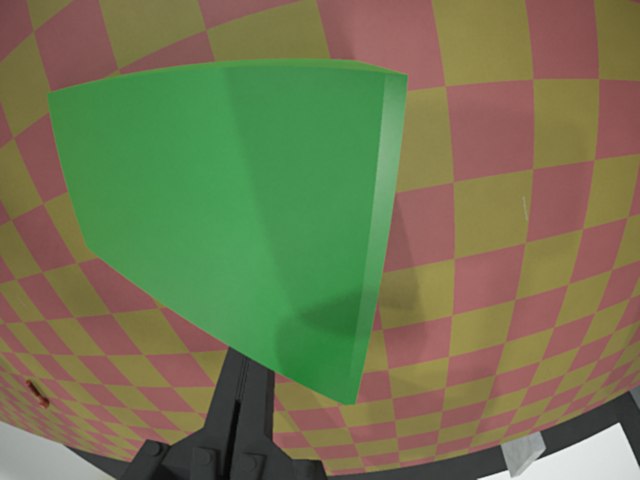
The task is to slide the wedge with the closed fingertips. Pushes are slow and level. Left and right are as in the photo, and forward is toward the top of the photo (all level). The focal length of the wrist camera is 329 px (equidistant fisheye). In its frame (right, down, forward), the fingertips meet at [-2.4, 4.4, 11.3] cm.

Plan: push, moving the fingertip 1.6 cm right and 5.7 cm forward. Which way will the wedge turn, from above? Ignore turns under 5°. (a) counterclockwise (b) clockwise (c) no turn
a

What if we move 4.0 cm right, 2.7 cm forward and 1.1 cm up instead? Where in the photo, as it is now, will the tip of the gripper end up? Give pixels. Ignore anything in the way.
[376, 335]
